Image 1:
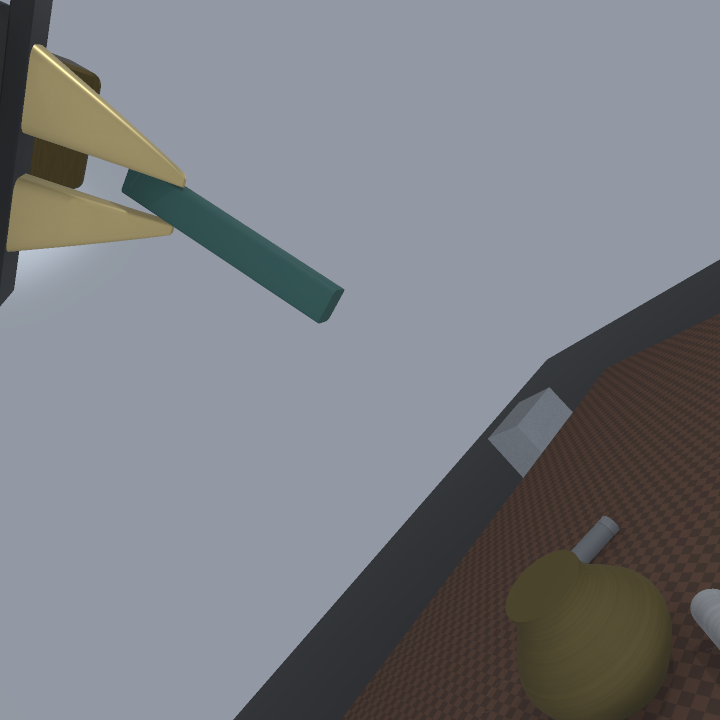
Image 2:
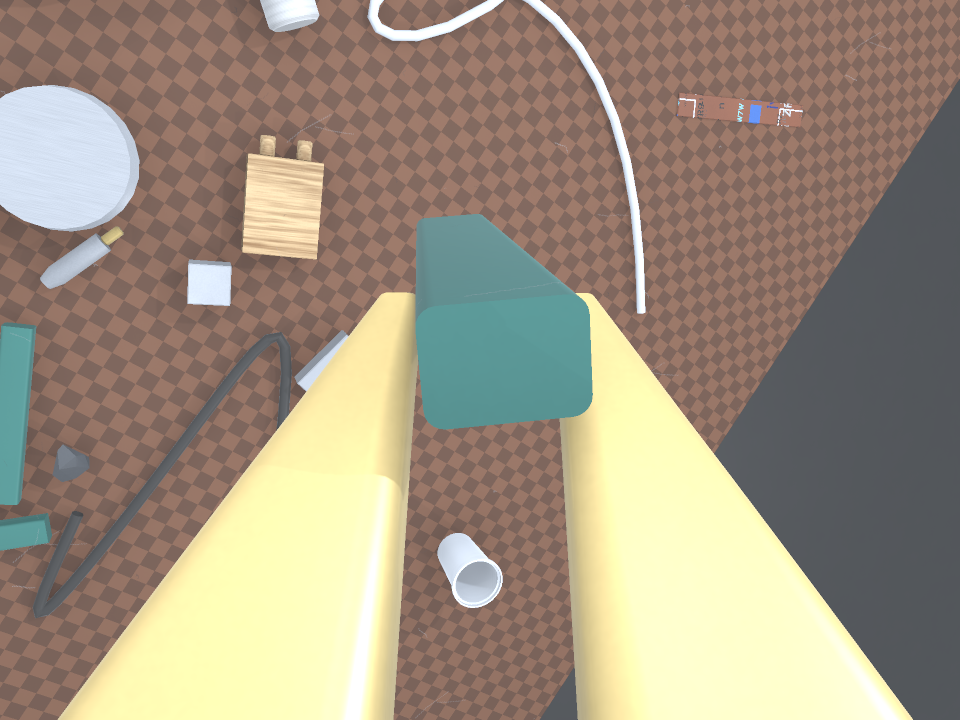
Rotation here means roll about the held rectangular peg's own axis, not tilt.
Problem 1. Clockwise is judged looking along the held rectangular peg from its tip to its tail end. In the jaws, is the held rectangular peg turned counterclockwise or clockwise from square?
Clockwise

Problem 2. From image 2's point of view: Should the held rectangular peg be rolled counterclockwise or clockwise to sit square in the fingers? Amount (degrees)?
Clockwise, 4.3 degrees

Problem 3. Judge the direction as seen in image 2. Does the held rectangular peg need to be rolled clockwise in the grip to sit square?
Yes
